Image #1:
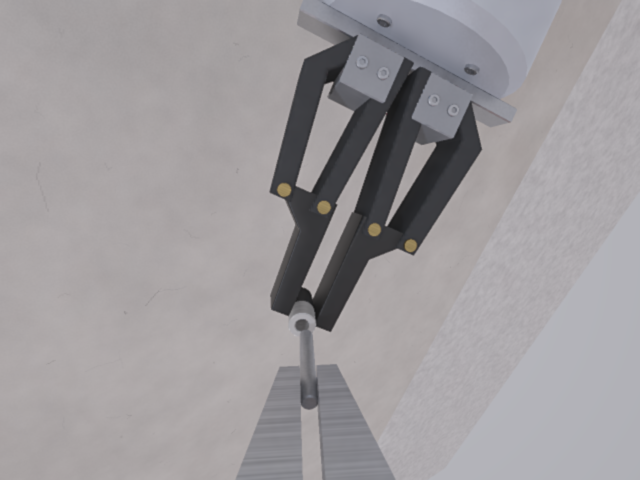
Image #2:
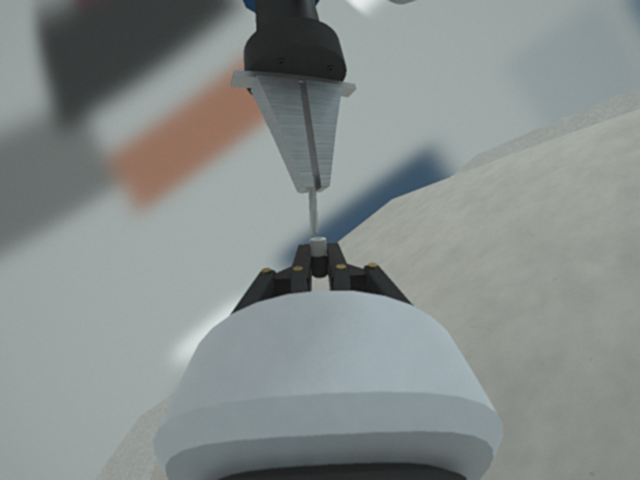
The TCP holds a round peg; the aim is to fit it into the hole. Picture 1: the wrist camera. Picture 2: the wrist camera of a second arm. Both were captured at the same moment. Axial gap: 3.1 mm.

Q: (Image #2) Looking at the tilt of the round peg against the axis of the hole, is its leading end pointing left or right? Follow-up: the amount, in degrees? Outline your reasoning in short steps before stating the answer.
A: Leading end at (314, 233)
20 mm back along its center line: (312, 200)
If it were straight, that would be at (312, 200)
The difference has a component of 0.5 px right
At about 1.67 px/mm, that's 0.5 / 1.67 = 0.3 mm
Its back end leans asin(0.3 / 20) = 1° that way, so its leading end points left
Answer: 1° left
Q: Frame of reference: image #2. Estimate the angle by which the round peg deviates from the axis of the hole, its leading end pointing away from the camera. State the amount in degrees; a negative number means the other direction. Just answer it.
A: 0
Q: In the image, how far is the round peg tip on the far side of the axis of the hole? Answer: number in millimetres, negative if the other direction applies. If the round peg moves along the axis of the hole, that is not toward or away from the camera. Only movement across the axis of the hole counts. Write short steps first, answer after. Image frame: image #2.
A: Image #2: leading end at (314, 233), hole at (317, 238)
Image #1: leading end at (306, 335), hole at (302, 325)
Let g be the gap along the axis, d the offset away from image #2's camera, and s the offset to the right in image #2
s ≈ -2.0 mm
In image #2 it looks 3.3 mm out along the axis: 0.99 g + 0.16 d = 3.3
In image #1 it looks 3.4 mm out along the axis: 0.5 g + 0.77 d - 0.39 s = 3.4
Solving: g = 3.1 mm, d = 1.4 mm
Answer: 1.4
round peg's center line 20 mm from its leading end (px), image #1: (307, 369)
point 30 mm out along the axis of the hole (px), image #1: (305, 378)
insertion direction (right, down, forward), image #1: [-0.08, -0.30, 0.95]
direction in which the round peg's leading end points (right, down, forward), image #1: [-0.06, -0.30, 0.95]
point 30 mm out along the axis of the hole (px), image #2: (314, 188)
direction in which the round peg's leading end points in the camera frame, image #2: [0.04, 0.99, 0.16]
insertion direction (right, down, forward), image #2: [0.06, 0.98, 0.17]
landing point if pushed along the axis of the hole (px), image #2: (314, 238)
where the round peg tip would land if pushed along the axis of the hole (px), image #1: (305, 330)
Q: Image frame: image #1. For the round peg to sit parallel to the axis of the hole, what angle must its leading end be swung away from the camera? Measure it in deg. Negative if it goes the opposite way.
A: 0
